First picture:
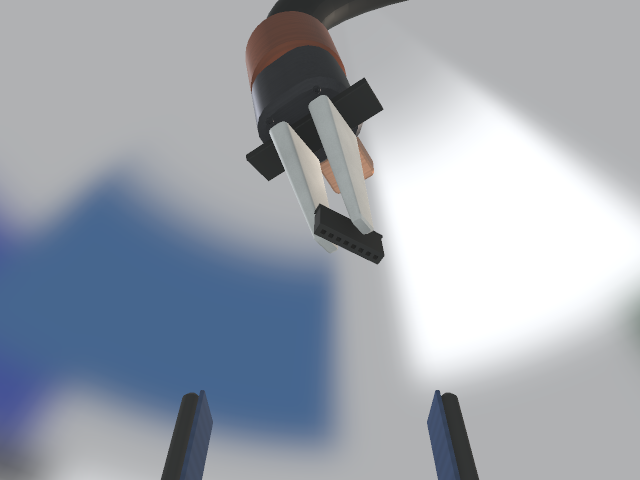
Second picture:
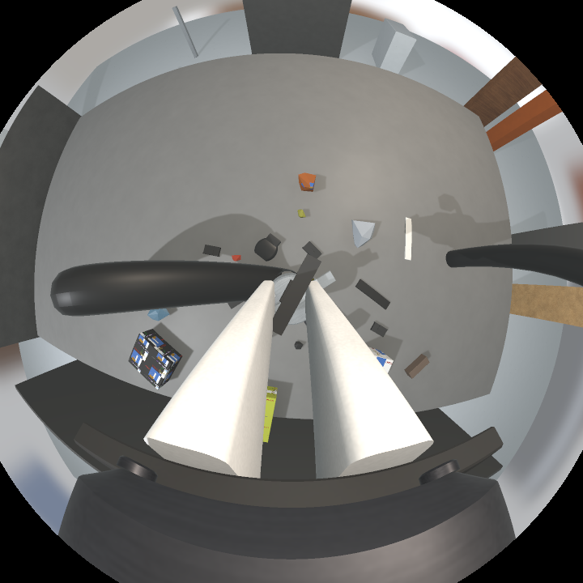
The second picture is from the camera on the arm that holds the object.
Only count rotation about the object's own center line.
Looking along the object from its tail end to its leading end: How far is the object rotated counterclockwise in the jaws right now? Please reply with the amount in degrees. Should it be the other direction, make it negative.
-28
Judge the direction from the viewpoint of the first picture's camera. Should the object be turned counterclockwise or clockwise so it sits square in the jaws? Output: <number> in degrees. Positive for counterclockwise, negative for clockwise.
-28
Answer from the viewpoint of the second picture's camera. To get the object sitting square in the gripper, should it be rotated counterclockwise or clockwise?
Counterclockwise
